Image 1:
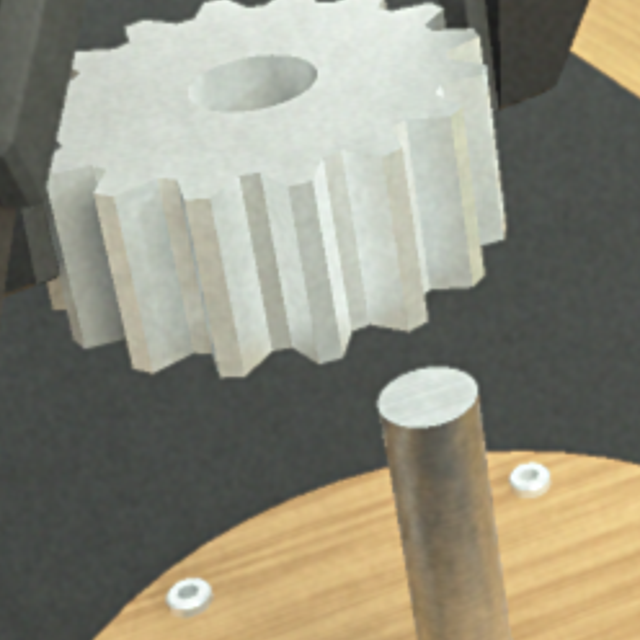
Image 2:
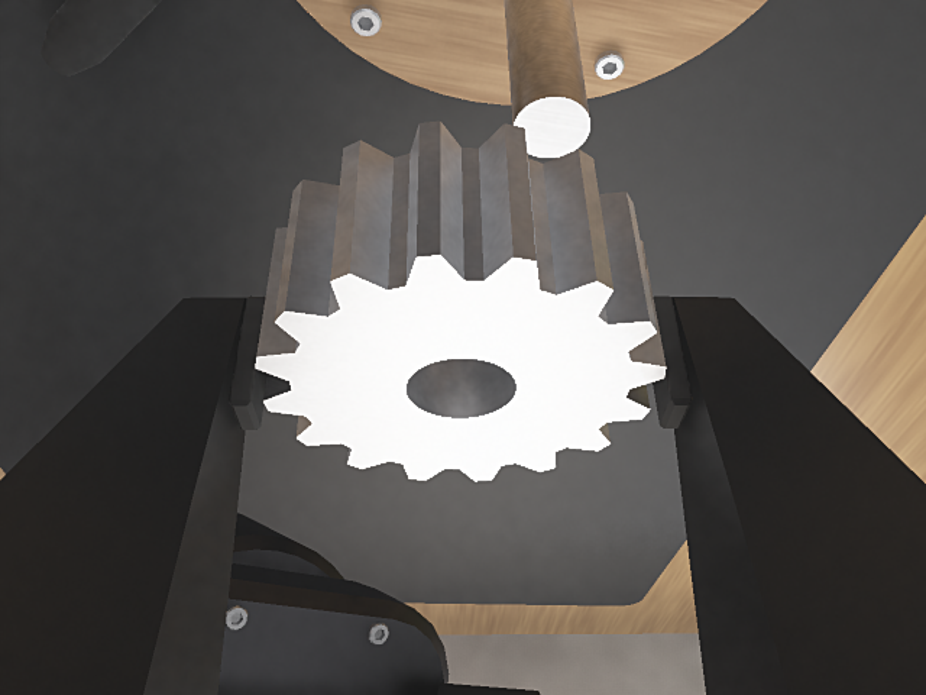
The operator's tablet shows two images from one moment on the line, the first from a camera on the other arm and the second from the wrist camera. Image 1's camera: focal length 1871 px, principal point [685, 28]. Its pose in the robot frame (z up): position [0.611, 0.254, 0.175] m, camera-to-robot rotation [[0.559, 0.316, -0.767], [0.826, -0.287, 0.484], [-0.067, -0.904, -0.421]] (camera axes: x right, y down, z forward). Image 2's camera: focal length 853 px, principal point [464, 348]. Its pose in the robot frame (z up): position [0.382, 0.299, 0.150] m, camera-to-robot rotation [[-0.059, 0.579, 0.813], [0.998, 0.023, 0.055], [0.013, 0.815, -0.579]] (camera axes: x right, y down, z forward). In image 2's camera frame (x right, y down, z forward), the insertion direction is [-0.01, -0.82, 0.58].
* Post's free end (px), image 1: [428, 396]
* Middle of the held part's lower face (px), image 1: [282, 245]
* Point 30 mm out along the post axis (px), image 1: [389, 145]
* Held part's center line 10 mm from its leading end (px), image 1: [266, 154]
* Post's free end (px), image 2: [551, 128]
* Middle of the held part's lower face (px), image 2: [459, 265]
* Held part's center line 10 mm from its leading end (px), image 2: [460, 333]
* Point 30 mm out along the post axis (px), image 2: [570, 303]
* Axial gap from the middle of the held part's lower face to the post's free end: 24.0 mm
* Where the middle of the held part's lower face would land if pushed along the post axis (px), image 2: [457, 129]
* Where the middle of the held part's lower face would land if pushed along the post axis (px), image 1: [320, 448]
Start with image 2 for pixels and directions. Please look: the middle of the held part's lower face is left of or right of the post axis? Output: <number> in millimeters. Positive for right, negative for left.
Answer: -12.7
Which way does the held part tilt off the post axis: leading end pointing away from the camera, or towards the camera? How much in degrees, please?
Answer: 0°
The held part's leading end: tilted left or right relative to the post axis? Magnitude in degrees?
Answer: 0°
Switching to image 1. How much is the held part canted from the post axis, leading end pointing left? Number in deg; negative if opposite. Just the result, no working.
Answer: 0
